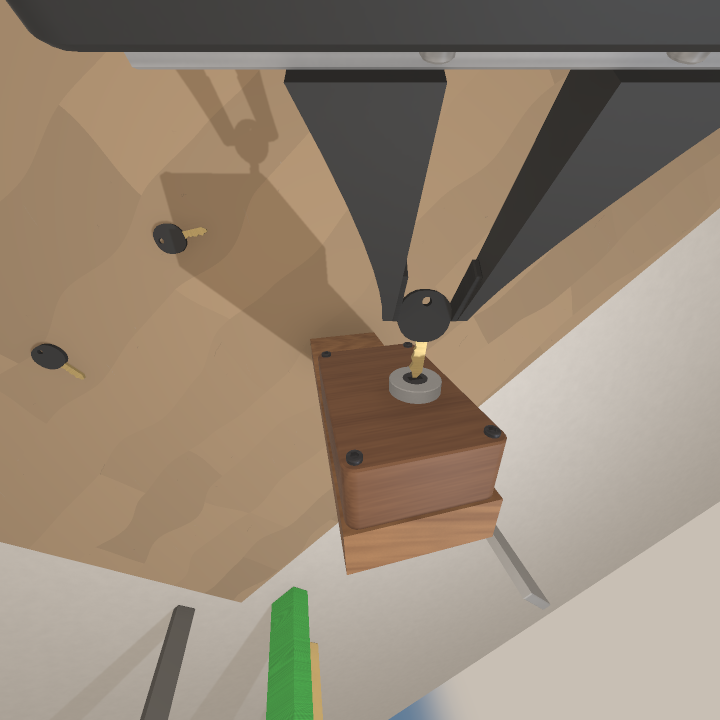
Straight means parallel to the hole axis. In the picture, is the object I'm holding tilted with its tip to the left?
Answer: Yes
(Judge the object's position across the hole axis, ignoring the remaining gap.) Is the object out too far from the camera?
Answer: No
